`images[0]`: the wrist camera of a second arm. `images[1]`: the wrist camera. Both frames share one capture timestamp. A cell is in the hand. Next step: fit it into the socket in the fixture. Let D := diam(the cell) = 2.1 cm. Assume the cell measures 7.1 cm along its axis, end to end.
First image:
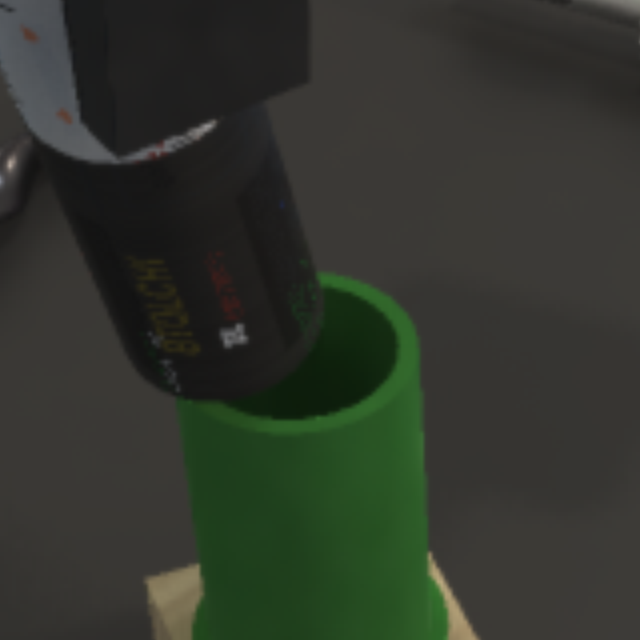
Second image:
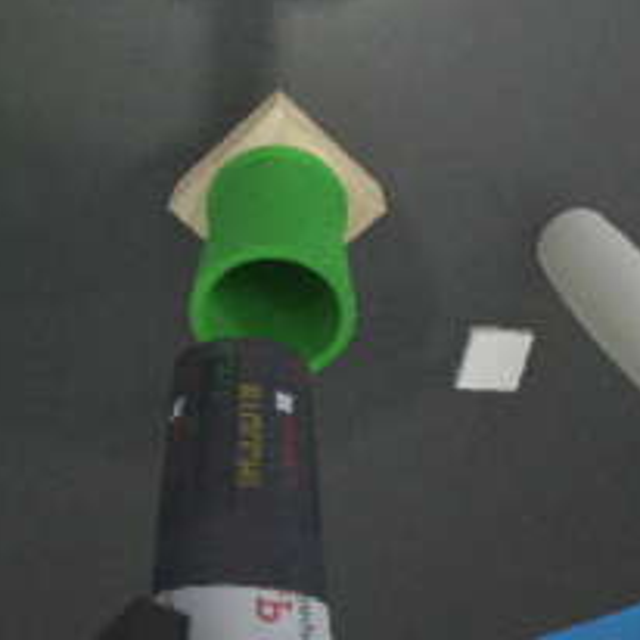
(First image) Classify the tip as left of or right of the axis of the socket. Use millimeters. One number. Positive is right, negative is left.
-7

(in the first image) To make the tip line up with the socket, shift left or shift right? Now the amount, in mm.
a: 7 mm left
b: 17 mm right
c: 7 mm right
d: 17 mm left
c

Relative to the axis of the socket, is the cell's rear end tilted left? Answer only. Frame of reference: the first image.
Yes

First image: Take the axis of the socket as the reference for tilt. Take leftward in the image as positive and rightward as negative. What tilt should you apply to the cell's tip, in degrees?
8°

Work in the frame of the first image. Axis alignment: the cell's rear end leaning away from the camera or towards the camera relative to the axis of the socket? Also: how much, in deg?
15 deg towards

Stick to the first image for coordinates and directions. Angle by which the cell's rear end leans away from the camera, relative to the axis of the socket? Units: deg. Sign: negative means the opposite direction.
-15

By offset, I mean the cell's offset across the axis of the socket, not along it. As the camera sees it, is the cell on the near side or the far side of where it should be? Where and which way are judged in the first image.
the near side

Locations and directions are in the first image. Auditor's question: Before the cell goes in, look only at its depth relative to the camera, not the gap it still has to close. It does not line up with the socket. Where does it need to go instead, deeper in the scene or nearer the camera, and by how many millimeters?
Deeper in the scene, 3 mm
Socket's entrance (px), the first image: (294, 350)
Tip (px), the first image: (222, 316)
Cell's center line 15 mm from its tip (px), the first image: (190, 230)
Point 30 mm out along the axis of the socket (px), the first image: (272, 114)
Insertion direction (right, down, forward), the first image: [-0.04, 0.67, 0.74]
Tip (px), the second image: (242, 376)
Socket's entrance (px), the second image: (272, 316)
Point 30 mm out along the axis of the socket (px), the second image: (268, 435)
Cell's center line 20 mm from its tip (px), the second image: (240, 485)
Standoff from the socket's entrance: 8 mm
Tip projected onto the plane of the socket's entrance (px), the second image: (245, 347)
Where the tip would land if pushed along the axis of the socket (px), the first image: (229, 376)

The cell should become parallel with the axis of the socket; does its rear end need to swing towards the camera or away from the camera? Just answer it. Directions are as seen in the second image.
Towards

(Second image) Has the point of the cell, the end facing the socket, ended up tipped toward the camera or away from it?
Toward the camera
